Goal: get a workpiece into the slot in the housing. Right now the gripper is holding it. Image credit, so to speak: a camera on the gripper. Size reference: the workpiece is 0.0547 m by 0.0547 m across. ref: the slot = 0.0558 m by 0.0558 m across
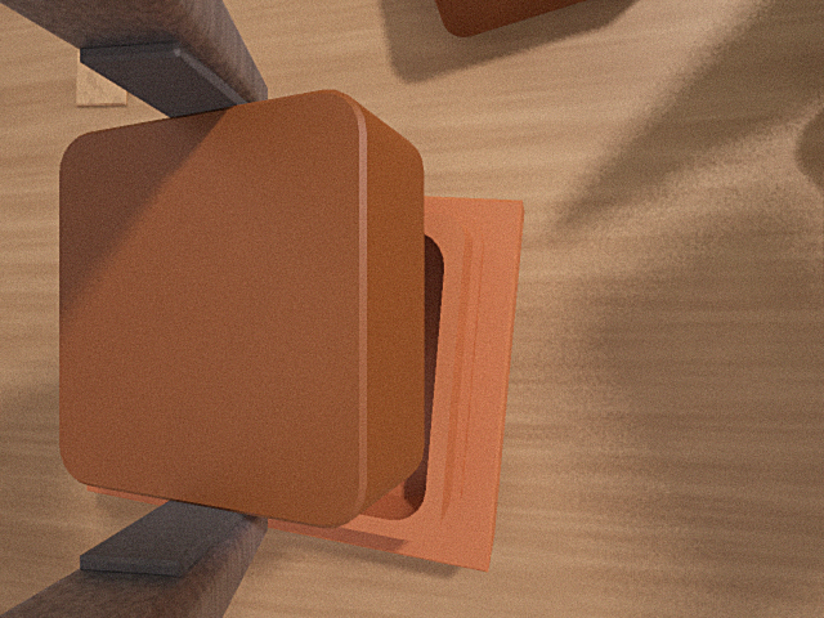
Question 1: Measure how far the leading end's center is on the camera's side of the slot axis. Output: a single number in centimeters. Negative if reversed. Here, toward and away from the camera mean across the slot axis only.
0.50

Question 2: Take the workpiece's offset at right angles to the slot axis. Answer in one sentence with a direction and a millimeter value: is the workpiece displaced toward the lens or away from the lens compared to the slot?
It is displaced 5.0 mm toward the lens.

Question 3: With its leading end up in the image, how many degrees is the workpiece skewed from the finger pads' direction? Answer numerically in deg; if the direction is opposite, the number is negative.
0

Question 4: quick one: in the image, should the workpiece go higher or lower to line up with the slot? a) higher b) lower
b

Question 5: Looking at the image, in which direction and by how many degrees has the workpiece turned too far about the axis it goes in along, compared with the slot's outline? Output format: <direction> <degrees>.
counterclockwise 6

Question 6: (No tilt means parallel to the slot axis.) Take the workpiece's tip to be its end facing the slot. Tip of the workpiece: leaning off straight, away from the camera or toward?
Toward

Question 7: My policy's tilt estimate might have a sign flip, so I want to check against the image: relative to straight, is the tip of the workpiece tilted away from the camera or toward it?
The tip is tilted toward the camera.

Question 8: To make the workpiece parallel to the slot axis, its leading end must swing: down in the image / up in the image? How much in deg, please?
Up, 4°

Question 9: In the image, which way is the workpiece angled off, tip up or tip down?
Tip down
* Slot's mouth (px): [297, 364]
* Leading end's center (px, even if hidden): [279, 309]
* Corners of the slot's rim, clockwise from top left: [182, 216], [447, 232], [422, 526], [168, 478]
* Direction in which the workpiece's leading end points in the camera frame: [0.38, 0.00, 0.92]
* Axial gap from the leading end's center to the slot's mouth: 1.23 cm
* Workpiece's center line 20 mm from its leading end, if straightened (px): [210, 315]
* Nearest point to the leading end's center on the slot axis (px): [266, 375]
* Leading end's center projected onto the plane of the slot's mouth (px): [308, 306]
